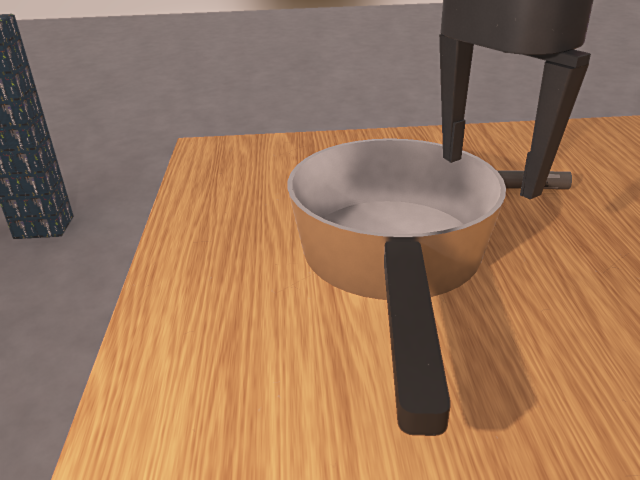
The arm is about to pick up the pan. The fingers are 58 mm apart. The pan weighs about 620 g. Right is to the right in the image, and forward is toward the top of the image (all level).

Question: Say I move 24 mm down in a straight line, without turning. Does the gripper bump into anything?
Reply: No
